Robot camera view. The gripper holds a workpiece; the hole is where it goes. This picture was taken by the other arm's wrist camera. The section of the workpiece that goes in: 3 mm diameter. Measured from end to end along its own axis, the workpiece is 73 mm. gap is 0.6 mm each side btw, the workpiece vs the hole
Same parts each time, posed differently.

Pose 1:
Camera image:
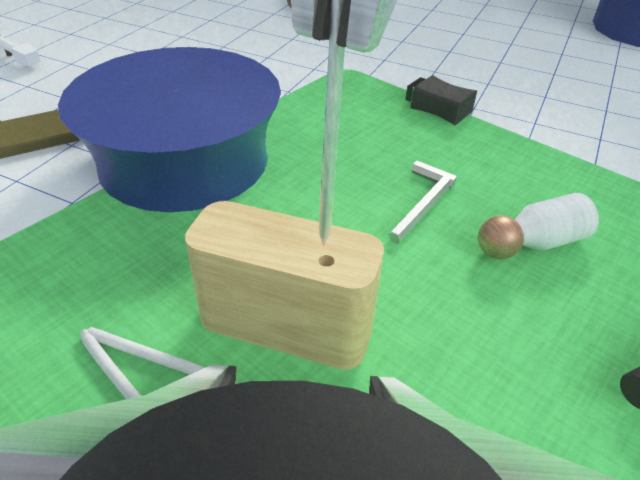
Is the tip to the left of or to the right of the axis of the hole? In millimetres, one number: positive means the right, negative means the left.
-1
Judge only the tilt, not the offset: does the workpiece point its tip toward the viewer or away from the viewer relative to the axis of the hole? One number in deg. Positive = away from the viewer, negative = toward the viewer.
-1
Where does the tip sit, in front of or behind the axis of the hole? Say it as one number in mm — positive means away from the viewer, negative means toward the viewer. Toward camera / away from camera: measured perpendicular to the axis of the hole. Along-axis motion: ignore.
-1
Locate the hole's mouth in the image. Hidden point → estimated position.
(326, 260)
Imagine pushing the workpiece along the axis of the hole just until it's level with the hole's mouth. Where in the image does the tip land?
(322, 264)

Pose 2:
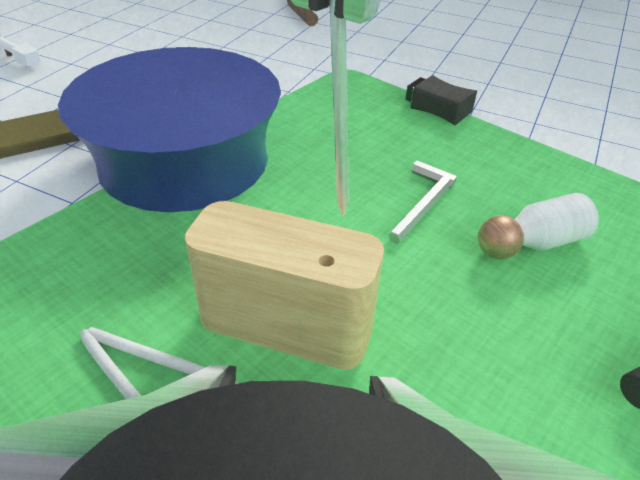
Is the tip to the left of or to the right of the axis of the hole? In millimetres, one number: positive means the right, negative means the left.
3
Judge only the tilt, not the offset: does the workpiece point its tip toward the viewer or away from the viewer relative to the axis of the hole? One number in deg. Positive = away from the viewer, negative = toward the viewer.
2
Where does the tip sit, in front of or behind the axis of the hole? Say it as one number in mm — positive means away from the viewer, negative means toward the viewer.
6
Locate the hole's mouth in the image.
(326, 260)
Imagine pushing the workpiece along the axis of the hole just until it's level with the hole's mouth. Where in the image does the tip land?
(340, 246)

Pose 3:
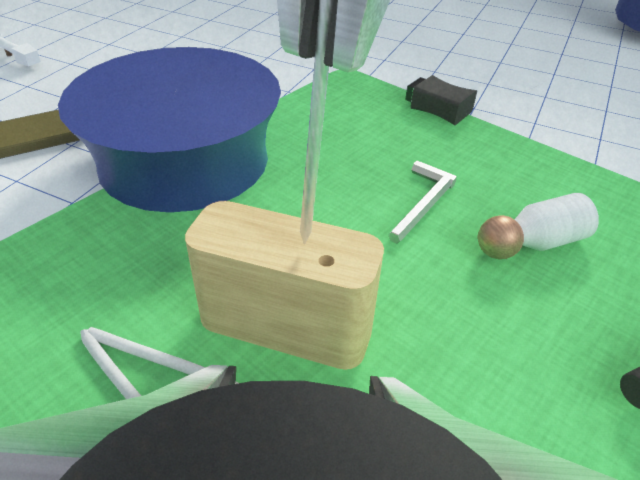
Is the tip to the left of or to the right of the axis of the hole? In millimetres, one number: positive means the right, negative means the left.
-6
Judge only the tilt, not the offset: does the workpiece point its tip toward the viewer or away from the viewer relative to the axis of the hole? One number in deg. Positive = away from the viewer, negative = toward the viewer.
2
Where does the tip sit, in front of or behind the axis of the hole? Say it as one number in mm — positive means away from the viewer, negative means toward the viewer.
4
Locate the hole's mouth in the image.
(326, 260)
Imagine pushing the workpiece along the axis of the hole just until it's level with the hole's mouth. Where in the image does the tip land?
(304, 249)

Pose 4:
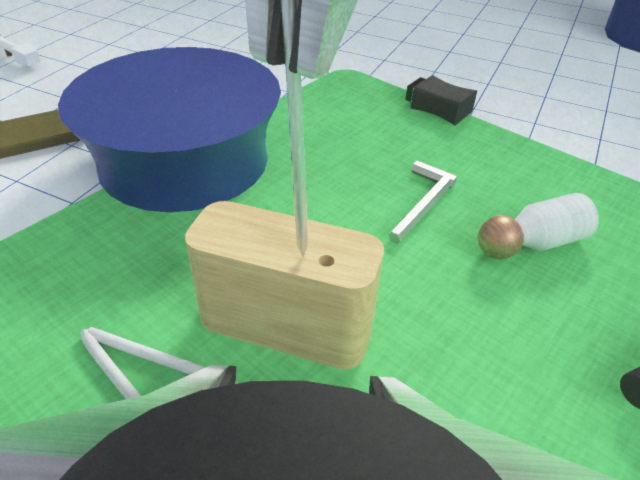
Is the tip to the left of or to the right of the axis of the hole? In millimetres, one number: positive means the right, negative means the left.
-6
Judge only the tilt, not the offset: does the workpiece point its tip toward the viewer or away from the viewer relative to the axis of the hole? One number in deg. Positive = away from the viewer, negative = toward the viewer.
-2
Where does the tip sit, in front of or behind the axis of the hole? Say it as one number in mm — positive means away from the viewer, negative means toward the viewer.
1
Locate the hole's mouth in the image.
(326, 260)
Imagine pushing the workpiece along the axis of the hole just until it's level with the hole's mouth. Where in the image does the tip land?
(303, 257)

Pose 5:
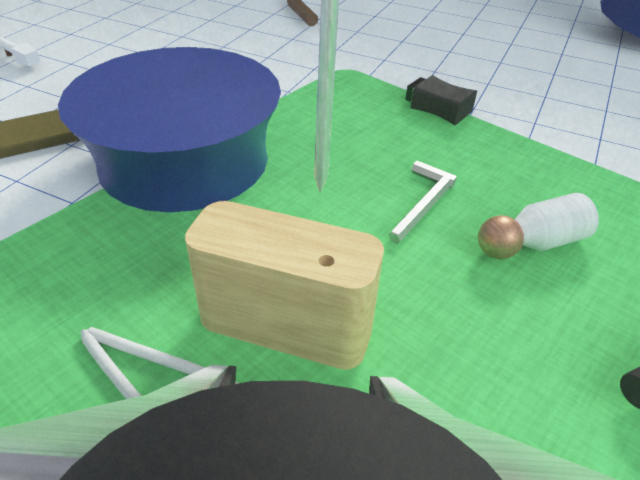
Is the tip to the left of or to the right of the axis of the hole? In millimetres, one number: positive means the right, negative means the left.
-2
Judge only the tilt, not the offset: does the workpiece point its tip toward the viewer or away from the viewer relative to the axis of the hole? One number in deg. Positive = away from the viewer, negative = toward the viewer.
2
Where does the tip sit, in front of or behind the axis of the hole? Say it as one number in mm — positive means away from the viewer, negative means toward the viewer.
-5
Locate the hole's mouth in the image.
(326, 260)
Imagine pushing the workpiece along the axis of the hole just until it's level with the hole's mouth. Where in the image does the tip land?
(317, 275)

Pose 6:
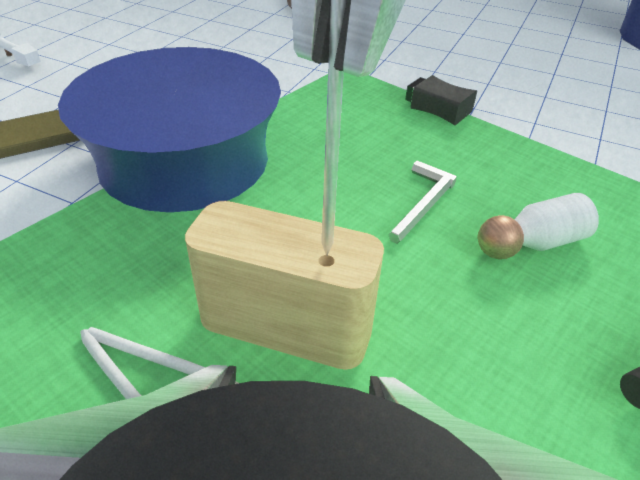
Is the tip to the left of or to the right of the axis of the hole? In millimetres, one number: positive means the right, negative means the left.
0
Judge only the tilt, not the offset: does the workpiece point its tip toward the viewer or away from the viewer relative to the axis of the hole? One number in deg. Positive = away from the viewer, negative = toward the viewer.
0
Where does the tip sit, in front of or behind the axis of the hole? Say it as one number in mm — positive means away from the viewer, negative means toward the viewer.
0
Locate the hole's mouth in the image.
(326, 260)
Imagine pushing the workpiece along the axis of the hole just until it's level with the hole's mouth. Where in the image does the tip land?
(326, 260)

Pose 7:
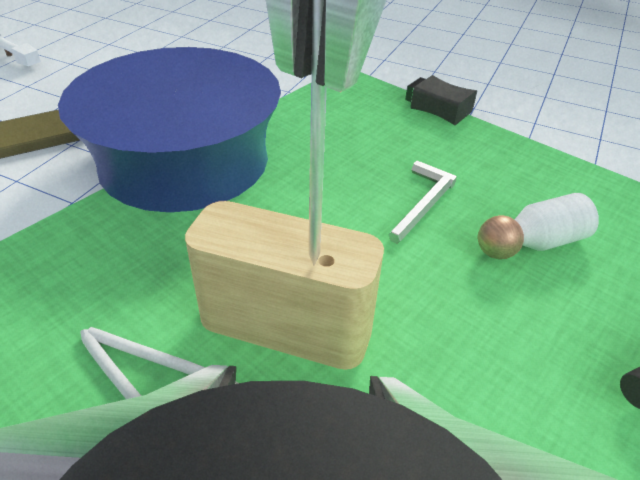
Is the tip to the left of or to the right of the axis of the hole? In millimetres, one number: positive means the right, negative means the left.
-3
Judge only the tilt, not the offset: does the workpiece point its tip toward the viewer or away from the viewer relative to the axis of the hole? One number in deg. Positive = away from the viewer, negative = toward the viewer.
0
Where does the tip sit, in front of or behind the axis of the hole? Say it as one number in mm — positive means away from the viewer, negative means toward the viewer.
-2
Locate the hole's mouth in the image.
(326, 260)
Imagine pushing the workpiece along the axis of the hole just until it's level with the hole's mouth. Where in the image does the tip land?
(313, 265)

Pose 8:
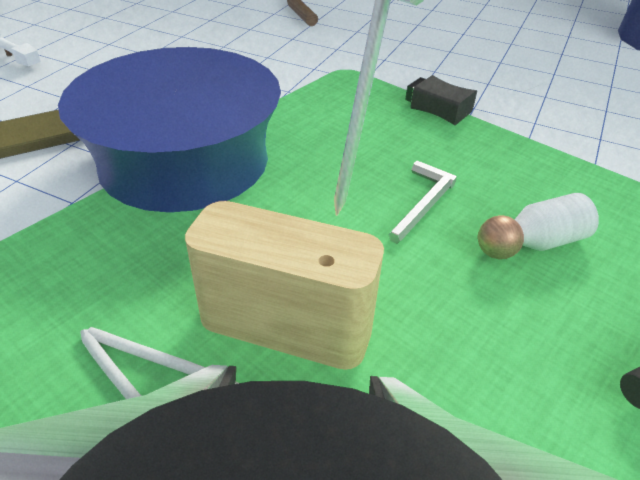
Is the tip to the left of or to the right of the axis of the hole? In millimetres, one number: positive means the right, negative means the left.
2
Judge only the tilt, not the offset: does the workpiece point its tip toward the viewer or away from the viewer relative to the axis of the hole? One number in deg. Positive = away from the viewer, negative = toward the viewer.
-7
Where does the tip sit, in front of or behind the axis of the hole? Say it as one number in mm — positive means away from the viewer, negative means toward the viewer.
3
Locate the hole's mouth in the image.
(326, 260)
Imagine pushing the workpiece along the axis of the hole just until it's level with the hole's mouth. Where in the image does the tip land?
(334, 252)
